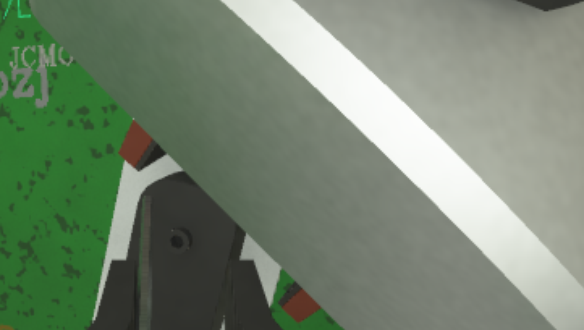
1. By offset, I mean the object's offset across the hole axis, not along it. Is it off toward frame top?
Yes
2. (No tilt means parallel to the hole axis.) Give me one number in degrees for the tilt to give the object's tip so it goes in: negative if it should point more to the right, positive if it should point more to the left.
-18.6°
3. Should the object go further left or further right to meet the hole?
right
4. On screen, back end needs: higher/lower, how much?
Higher, 23.0°
